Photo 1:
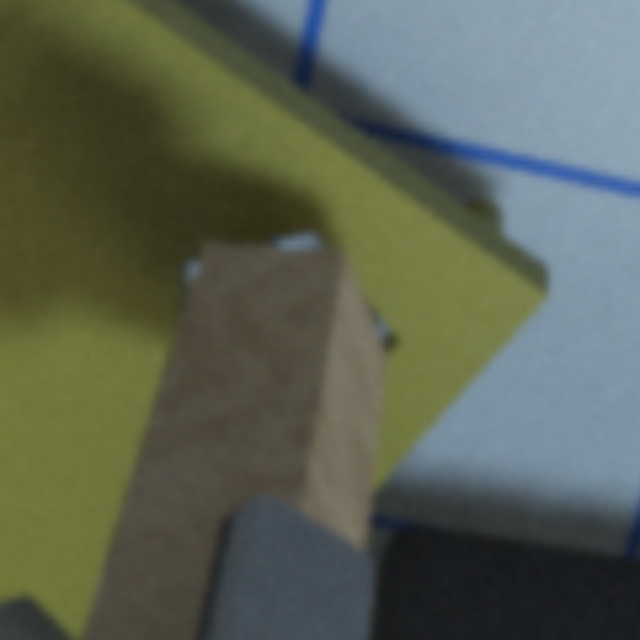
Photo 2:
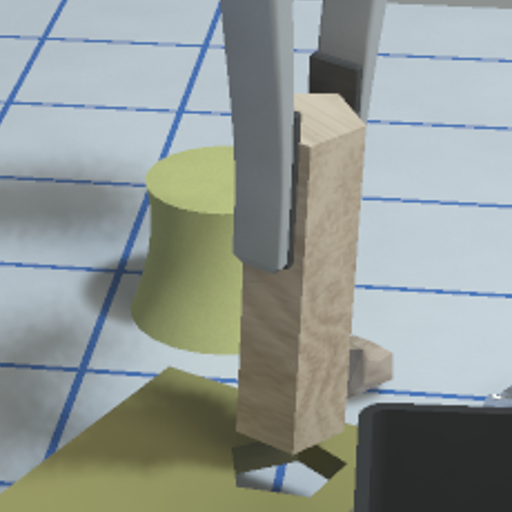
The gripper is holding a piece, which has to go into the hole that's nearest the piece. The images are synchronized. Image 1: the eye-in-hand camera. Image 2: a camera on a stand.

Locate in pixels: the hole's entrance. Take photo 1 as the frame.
(277, 336)
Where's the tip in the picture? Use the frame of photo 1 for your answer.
(277, 325)
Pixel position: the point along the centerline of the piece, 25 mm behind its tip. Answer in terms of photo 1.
(241, 491)
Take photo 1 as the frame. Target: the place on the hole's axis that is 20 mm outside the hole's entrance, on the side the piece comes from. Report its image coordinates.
(245, 443)
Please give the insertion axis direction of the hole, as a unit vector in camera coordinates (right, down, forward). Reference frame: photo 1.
[0.02, -0.41, 0.91]
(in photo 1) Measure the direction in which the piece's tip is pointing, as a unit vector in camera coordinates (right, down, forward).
[0.00, -0.49, 0.87]
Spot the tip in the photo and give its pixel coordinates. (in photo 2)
(288, 420)
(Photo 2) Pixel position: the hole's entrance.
(284, 465)
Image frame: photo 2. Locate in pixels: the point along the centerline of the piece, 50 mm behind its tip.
(300, 210)
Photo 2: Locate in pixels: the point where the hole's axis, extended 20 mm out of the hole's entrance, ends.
(286, 380)
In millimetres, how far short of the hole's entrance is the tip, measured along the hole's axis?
7.2 mm
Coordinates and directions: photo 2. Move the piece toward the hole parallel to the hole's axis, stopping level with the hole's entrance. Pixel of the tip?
(288, 451)
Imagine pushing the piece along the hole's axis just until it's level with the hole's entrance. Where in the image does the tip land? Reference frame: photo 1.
(288, 291)
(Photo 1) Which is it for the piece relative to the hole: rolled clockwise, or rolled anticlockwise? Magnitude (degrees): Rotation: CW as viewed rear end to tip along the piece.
clockwise, 19°
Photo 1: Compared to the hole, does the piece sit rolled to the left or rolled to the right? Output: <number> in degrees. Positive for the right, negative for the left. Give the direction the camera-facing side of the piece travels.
+19
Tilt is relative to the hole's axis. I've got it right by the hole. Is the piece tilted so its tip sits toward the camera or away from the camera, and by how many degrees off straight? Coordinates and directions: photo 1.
Tip toward the camera, 5°
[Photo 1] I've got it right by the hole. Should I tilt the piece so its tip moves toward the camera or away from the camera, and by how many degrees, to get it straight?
Tip away from the camera, 5°
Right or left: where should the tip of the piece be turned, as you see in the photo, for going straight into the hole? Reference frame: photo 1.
right
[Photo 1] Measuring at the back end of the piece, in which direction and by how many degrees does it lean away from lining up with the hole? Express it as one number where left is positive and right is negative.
-3°
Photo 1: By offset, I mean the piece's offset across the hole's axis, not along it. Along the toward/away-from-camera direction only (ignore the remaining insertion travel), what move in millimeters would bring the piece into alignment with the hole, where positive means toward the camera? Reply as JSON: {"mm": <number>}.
{"mm": -5.6}
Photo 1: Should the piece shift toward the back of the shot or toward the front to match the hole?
Toward the back
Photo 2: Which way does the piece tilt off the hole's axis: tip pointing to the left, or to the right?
left
